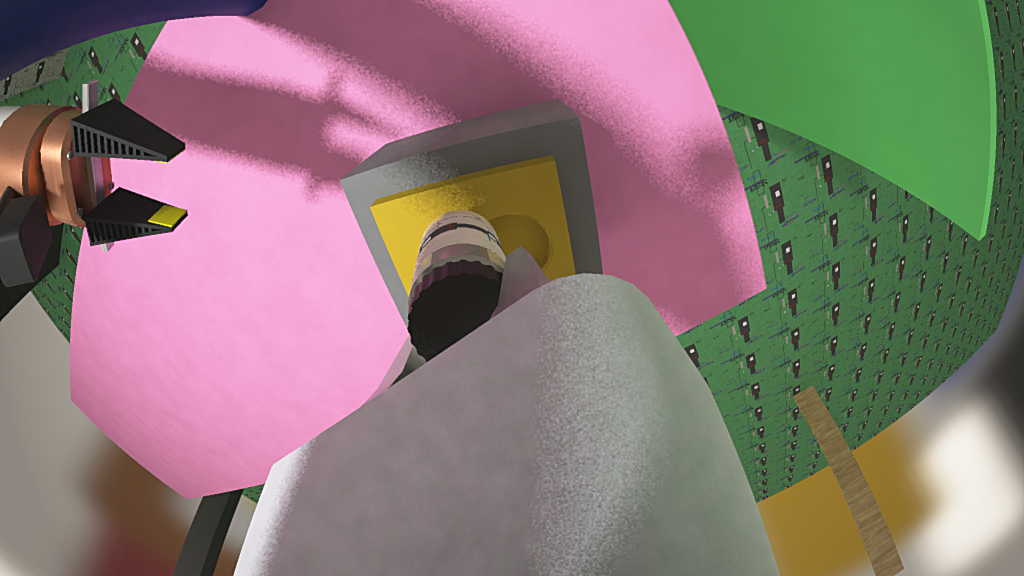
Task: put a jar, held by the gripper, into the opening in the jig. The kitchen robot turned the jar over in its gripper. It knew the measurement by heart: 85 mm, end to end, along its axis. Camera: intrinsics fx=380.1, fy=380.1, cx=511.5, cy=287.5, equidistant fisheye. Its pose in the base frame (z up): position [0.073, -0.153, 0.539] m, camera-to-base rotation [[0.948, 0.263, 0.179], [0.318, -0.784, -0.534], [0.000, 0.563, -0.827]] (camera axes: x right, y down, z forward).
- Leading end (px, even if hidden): (459, 246)
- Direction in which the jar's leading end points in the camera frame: [-0.15, -0.42, 0.90]
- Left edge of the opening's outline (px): (474, 246)
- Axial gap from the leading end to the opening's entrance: 28.7 mm
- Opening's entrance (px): (512, 250)
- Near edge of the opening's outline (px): (517, 216)

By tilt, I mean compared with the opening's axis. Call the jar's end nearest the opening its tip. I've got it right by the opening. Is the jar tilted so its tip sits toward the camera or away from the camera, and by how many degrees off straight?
Tip away from the camera, 10.3°
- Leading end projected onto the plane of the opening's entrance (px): (465, 224)

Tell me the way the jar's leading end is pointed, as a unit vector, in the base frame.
[-0.09, -0.20, -0.98]

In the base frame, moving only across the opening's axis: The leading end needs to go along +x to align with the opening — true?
Yes
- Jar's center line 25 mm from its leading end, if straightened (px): (453, 271)

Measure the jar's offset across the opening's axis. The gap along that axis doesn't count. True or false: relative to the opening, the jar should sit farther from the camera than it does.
True

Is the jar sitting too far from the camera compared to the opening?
No

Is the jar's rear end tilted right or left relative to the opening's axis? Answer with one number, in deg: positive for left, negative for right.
-7.2

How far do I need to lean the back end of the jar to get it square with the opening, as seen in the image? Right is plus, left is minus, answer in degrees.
-7.2°

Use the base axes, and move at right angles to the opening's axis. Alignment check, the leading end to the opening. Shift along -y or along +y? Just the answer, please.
-y

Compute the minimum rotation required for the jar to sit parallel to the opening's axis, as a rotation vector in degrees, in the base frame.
[11, -5, 0]
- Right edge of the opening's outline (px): (549, 255)
